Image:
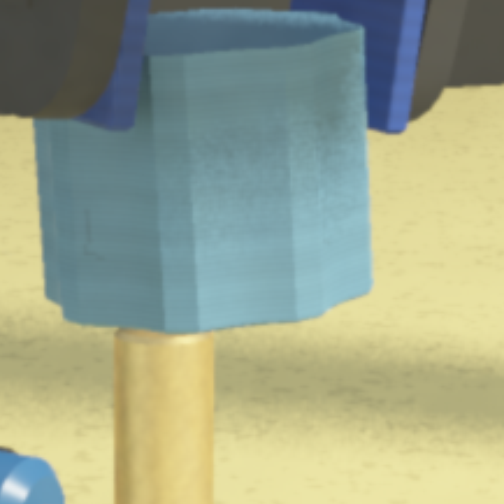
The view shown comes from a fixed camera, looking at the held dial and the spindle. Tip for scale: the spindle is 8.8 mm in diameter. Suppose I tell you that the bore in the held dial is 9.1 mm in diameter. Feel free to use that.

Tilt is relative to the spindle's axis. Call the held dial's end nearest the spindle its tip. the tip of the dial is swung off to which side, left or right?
right

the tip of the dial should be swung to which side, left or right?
left

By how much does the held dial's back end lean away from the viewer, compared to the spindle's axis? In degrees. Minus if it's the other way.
-1.1

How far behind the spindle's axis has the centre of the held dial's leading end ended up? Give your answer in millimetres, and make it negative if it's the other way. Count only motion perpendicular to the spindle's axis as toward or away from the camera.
-21.6
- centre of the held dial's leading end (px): [210, 294]
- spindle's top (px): [163, 327]
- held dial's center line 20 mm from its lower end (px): [196, 47]
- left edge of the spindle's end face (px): [119, 328]
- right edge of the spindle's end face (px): [208, 327]
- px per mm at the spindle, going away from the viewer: 2.5
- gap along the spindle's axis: 7.6 mm
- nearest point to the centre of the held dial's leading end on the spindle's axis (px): [163, 242]
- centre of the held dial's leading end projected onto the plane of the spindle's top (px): [210, 387]
